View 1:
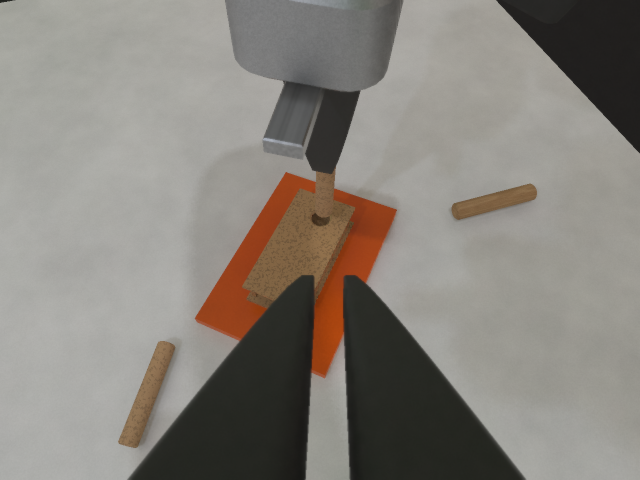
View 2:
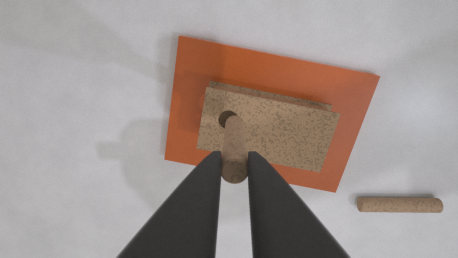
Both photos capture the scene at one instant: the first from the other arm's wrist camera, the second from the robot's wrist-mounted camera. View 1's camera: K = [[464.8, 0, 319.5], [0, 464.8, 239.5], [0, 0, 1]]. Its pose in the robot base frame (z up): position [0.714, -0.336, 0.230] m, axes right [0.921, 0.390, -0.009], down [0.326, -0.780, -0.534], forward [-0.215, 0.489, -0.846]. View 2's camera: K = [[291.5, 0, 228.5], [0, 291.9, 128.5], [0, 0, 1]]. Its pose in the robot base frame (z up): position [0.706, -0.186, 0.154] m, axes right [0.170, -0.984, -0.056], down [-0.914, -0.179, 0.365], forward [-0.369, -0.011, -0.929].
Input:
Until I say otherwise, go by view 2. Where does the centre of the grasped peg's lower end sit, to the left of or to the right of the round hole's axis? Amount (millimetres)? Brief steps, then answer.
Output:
Tip at (234, 124), round hole at (228, 120)
Gap along the axis ≈ 13.3 mm
Pushed straight in, it lands at (235, 116)
Its miss has a component of 6.8 px to the right
Scale that way ≈ 1.75 px/mm
Offset = 6.8 / 1.75 = 3.9 mm
Final answer: right, 3.9 mm
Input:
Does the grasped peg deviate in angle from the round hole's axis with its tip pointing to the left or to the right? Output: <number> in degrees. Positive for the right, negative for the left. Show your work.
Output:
Tip at (234, 124)
50 mm back along its center line: (234, 167)
If it were straight, that would be at (229, 171)
The difference has a component of 4.0 px to the right
At about 2.74 px/mm, that's 4.0 / 2.74 = 1.5 mm
Its back end leans asin(1.5 / 50) = 2° that way, so its tip points to the left
Final answer: -2
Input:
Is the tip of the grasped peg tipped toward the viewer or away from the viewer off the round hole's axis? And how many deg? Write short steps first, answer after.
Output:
Tip at (234, 124)
50 mm back along its center line: (234, 167)
If it were straight, that would be at (229, 171)
The difference has a component of 5.5 px toward the viewer
At about 2.41 px/mm, that's 5.5 / 2.41 = 2.3 mm
Its back end leans asin(2.3 / 50) = 3° that way, so its tip points away from the viewer
Final answer: away, 3 degrees
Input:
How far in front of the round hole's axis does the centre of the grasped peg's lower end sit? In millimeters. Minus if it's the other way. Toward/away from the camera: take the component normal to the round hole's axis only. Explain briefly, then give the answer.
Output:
View 2: tip at (234, 124), round hole at (228, 120)
View 1: tip at (323, 210), round hole at (320, 217)
Let g be the gap along the axis, d the offset away from view 2's camera, and s the offset to the right in view 2
s ≈ 3.9 mm
In view 2 it looks 1.3 mm out along the axis: 0.34 g + 0.94 d - 0.03 s = 1.3
In view 1 it looks 3.7 mm out along the axis: 0.57 g + 0.29 d - 0.76 s = 3.7
Solving: g = 13.4 mm, d = -3.3 mm
Final answer: 3.3
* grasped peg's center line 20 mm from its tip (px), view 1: (324, 190)
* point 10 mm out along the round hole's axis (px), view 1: (320, 207)
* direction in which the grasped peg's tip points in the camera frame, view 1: [-0.02, 0.50, 0.87]
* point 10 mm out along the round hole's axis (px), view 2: (227, 126)
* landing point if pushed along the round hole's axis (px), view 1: (323, 223)
